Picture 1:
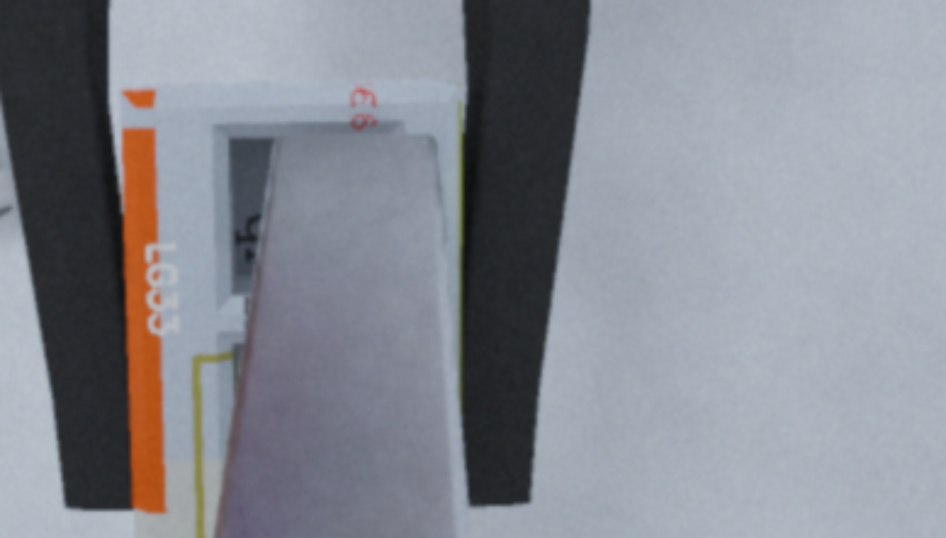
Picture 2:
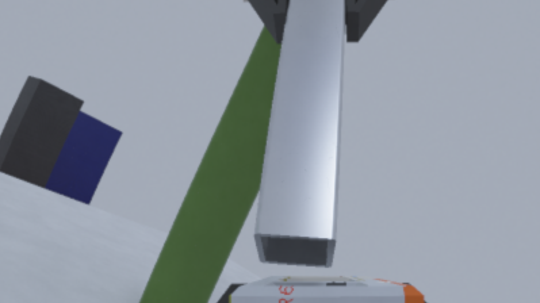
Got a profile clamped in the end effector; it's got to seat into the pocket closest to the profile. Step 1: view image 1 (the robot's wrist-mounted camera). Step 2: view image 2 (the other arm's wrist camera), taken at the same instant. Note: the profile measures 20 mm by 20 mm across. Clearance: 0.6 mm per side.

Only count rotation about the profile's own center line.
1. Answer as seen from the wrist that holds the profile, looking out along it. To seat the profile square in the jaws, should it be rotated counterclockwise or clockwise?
clockwise
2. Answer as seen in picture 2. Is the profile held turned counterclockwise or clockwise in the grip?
clockwise
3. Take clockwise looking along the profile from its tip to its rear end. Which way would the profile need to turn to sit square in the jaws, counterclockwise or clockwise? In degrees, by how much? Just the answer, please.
3° counterclockwise
